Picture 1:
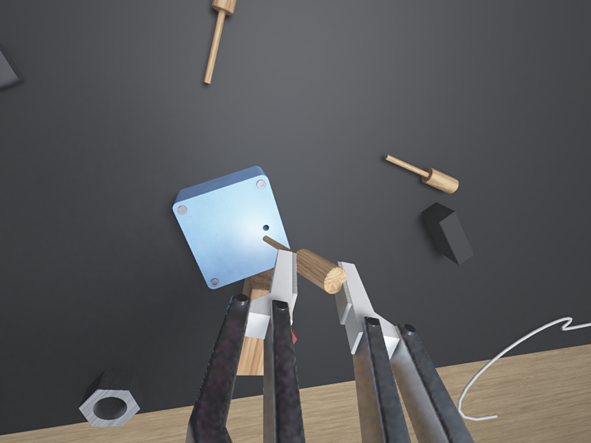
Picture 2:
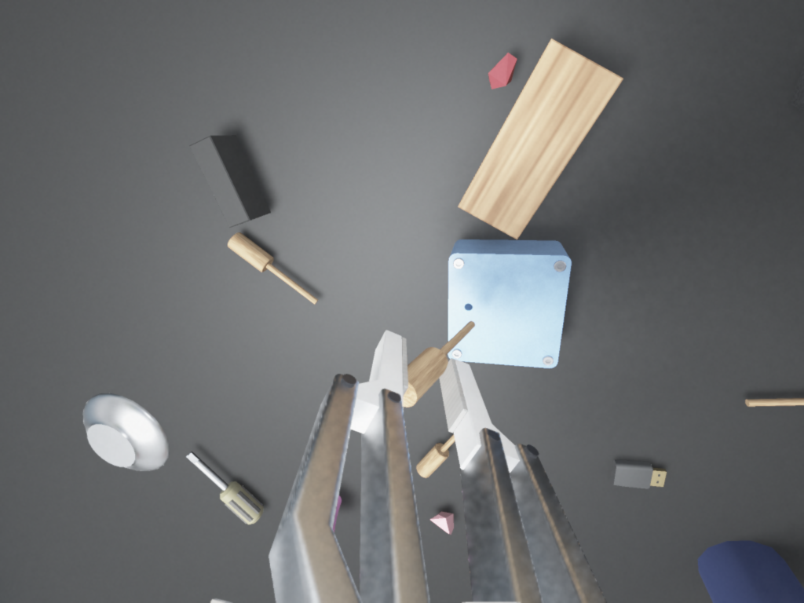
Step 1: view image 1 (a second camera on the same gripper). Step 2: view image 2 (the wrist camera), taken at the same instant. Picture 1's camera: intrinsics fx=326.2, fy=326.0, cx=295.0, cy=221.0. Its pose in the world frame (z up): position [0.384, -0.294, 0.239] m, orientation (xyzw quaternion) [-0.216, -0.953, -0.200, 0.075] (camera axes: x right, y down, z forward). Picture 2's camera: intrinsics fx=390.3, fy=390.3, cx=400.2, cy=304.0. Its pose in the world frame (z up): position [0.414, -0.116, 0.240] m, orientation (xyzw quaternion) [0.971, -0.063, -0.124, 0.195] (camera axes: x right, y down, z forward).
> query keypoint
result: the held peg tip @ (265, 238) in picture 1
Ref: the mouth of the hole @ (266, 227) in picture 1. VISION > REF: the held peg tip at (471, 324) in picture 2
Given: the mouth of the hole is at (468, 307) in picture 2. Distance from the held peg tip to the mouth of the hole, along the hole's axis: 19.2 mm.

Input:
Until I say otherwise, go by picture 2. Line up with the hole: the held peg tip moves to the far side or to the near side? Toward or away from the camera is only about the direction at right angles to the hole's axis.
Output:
Near side
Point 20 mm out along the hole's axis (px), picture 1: (270, 239)
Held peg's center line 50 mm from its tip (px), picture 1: (310, 265)
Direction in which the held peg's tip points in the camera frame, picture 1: [-0.53, -0.23, 0.81]
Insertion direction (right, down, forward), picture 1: [-0.23, -0.35, 0.91]
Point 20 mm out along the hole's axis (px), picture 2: (466, 322)
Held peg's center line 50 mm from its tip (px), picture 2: (427, 368)
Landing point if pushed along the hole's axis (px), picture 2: (473, 309)
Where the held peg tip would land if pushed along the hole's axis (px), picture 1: (261, 227)
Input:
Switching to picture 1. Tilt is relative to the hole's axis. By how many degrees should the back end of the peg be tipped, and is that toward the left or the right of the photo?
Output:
19°, toward the left.
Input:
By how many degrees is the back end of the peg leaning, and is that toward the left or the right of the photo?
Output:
19°, toward the right.
